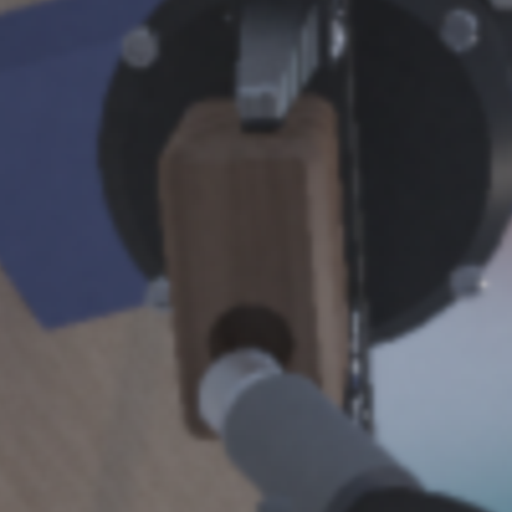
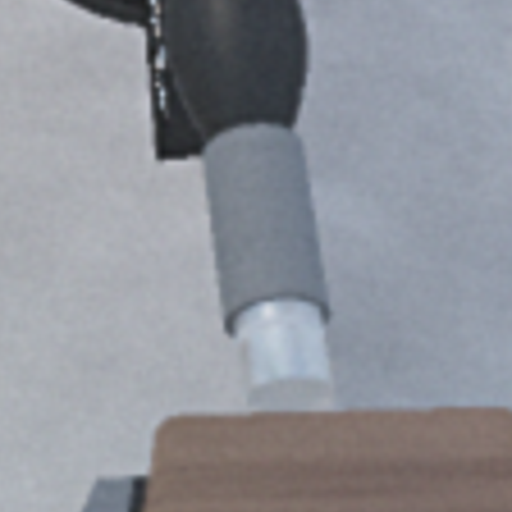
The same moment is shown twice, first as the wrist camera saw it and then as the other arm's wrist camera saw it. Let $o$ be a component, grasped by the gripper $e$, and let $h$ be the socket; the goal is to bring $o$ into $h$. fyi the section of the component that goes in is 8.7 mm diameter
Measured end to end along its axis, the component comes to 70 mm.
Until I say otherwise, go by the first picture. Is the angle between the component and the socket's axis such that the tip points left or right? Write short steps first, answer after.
Tip at (237, 389)
20 mm back along its center line: (331, 480)
If it were straight, that would be at (214, 473)
The difference has a component of 115.2 px right
At about 11.23 px/mm, that's 115.2 / 11.23 = 10.3 mm
Its back end leans asin(10.3 / 20) = 31° that way, so its tip points left
Answer: Left

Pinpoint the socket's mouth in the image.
(250, 344)

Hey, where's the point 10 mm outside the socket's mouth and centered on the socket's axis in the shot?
(240, 379)

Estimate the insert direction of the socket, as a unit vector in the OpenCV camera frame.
[-0.07, -0.40, 0.91]

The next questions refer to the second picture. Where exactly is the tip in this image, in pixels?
(288, 394)

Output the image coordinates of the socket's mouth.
(286, 478)

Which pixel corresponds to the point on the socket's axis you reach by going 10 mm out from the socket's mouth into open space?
(287, 412)

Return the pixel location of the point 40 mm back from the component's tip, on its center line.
(239, 60)

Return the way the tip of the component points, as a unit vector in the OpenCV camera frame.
[0.15, 0.89, -0.43]

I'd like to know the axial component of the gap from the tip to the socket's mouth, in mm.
13.0 mm

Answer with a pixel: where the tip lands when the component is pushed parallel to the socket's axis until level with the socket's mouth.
(286, 478)

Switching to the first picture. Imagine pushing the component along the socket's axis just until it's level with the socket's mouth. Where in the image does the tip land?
(250, 343)
